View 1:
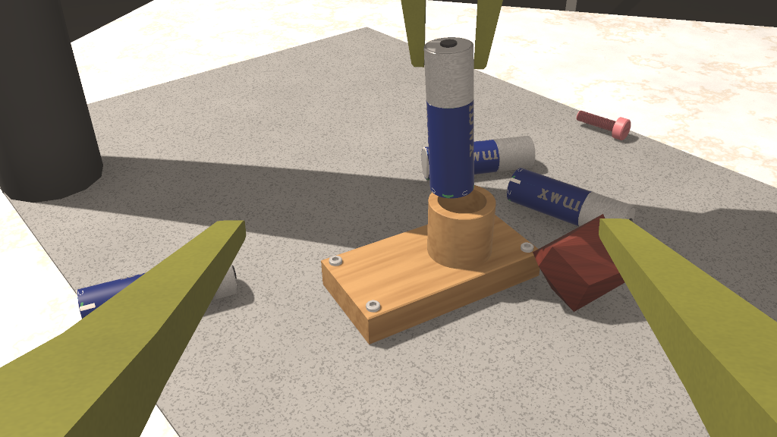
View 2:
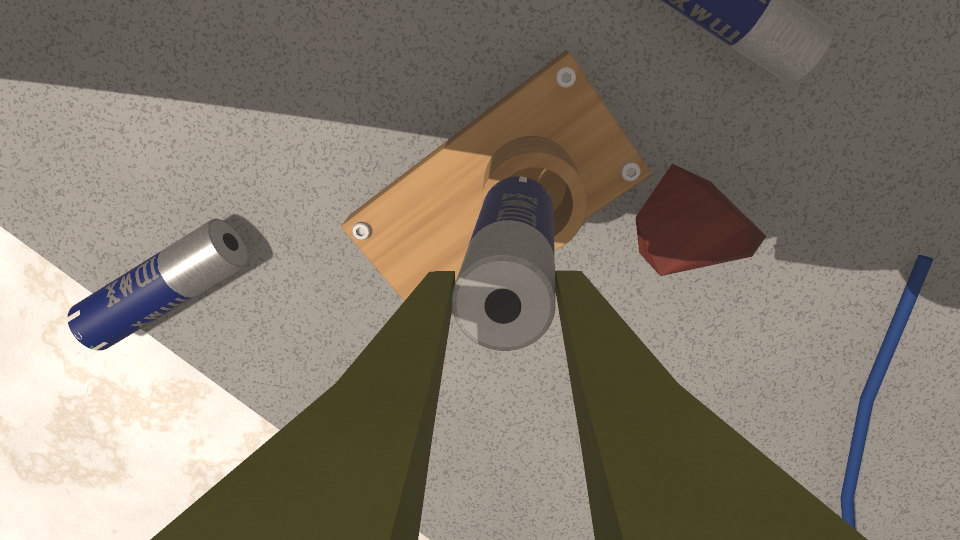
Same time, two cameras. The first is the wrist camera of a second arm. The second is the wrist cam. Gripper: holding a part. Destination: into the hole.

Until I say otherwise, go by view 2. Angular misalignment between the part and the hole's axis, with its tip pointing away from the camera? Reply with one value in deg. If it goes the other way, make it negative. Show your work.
Tip at [517, 210]
50 mm back along its center line: [508, 269]
If it were straight, that would be at [522, 271]
The difference has a component of 2.6 px towards the camera
At about 4.1 px/mm, that's 2.6 / 4.1 = 0.6 mm
Its tail end leans asin(0.6 / 50) = 1° that way, so its tip points away from the camera
Answer: 1
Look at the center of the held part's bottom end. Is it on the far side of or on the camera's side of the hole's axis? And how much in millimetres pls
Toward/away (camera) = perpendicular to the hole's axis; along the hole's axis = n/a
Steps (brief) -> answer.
View 2: tip at [517, 210], hole at [534, 205]
View 1: tip at [452, 187], hole at [462, 200]
Let g be the gap along the axis, d the offset away from view 2's camera, and s the offset to the right in view 2
s ≈ -5.0 mm
In view 2 it looks 0.8 mm out along the axis: 0.27 g + 0.96 d + 0.04 s = 0.8
In view 1 it looks 5.8 mm out along the axis: 0.85 g - 0.53 d + 0.07 s = 5.8
Solving: g = 6.7 mm, d = -0.8 mm
Answer: 0.8 mm to the camera's side
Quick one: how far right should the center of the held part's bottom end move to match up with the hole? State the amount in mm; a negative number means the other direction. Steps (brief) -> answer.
Tip at [517, 210], hole at [534, 205]
Gap along the axis ≈ 6.7 mm
Pushed straight in, it lands at [517, 204]
Its miss has a component of 16.5 px left
Scale that way ≈ 3.28 px/mm
Offset = 16.5 / 3.28 = 5.0 mm
Answer: 5.0
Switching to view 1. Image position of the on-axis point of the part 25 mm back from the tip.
[450, 140]
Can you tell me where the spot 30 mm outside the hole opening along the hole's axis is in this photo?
[465, 144]
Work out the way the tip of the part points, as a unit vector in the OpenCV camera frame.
[0.07, 0.83, 0.55]
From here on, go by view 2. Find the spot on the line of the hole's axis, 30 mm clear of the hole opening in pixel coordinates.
[538, 235]
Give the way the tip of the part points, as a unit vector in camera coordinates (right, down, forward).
[0.09, -0.35, 0.93]
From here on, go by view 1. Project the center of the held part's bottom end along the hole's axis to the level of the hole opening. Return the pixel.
[451, 199]
